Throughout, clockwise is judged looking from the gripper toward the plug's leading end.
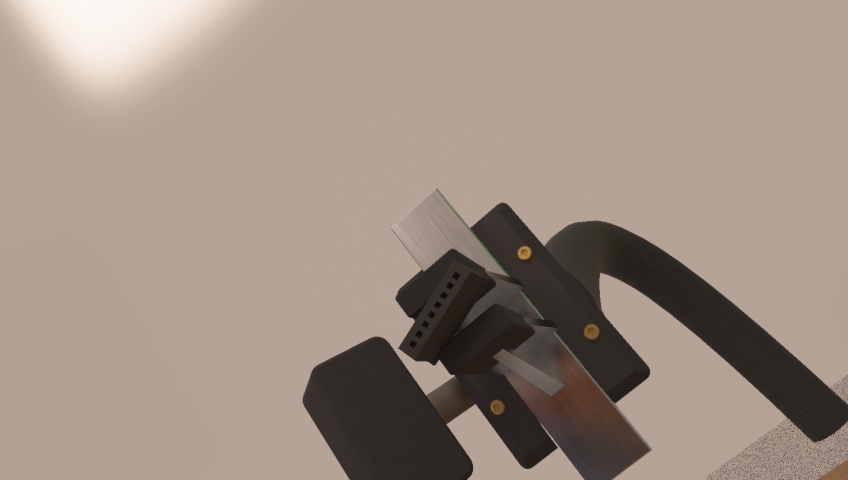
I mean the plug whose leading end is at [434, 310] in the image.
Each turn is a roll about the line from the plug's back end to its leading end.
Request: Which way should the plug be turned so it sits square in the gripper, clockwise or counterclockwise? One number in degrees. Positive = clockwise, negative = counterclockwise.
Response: -18

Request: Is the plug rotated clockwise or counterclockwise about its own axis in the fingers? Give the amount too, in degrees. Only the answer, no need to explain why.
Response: 18° clockwise
